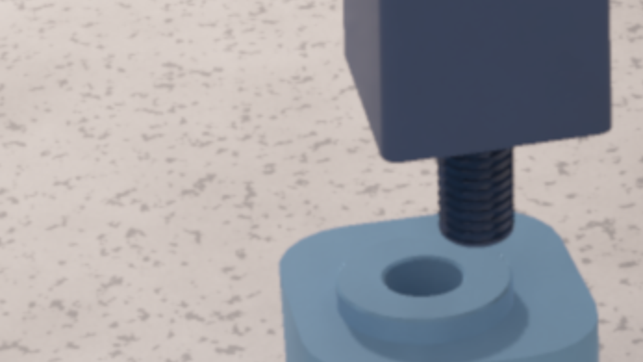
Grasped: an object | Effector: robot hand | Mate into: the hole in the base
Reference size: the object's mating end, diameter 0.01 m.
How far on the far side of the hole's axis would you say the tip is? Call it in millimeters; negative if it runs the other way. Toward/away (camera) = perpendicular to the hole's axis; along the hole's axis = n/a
-5.7
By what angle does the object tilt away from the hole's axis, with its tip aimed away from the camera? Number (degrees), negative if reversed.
7.0
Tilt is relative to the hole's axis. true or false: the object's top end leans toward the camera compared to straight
true
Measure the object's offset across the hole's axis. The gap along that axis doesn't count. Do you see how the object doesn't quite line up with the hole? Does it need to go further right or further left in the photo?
It needs to go further left.
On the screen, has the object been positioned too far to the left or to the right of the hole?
It has been positioned too far to the right.
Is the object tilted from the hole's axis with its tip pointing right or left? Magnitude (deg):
Left, 0.7°
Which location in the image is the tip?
[476, 227]
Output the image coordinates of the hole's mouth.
[423, 275]
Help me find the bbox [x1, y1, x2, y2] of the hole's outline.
[383, 256, 463, 295]
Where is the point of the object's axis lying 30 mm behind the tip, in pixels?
[472, 29]
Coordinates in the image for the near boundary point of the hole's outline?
[423, 295]
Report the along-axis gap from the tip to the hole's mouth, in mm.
10.1 mm
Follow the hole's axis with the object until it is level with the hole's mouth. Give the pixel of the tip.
[478, 295]
